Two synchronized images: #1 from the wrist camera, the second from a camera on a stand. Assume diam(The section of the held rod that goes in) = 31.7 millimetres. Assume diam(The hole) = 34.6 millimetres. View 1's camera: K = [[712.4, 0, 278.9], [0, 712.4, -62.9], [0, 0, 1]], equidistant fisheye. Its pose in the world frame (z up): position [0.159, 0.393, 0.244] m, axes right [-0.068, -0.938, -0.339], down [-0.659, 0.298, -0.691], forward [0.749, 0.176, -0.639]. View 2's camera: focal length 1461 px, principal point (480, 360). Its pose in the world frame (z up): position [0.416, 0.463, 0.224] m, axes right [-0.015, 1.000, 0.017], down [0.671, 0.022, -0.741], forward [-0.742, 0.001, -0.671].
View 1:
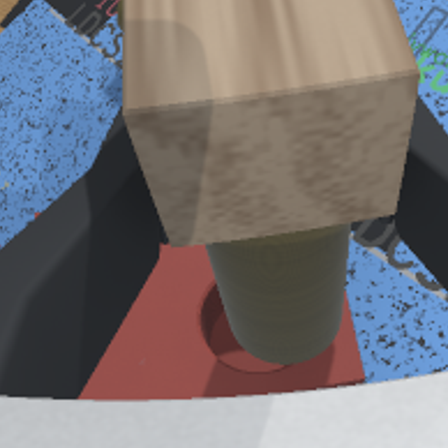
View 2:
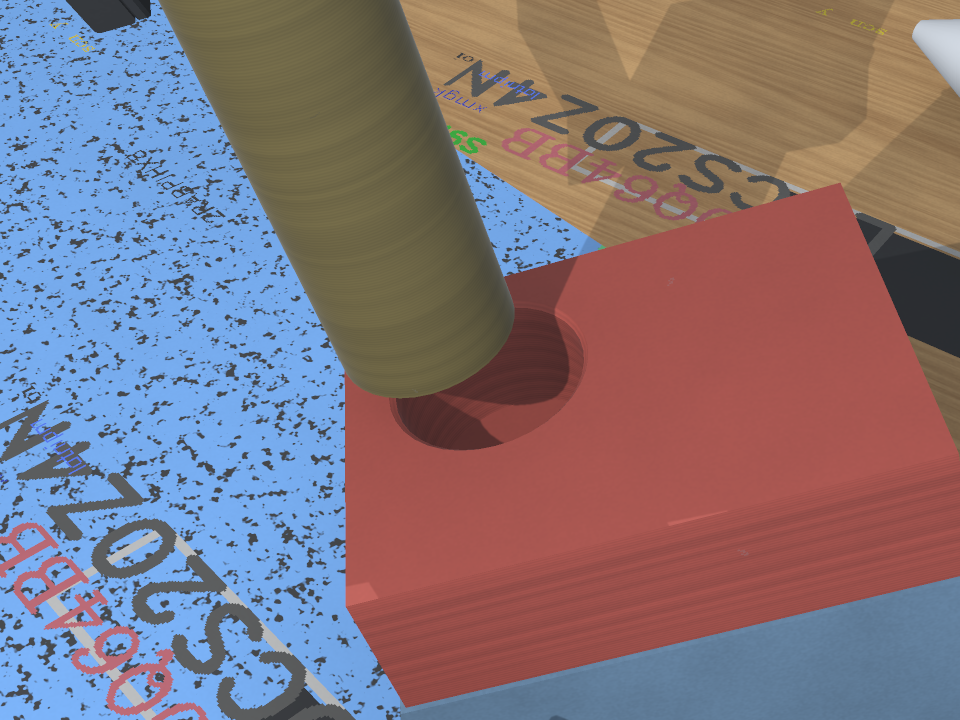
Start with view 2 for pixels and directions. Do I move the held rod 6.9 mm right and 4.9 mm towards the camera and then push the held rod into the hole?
Yes. It's already straight, so go ahead.
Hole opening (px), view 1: (258, 316)
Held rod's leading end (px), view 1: (285, 312)
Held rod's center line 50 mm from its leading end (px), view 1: (277, 237)
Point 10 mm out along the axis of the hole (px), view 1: (256, 305)
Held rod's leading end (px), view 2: (427, 331)
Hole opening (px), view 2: (487, 371)
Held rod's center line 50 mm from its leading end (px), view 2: (324, 98)
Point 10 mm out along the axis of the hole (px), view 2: (470, 331)
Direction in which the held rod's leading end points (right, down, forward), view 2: [0.29, 0.70, 0.66]
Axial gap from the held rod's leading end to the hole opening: 9.8 mm
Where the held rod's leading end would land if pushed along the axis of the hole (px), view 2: (444, 370)
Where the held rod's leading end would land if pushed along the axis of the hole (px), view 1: (286, 323)
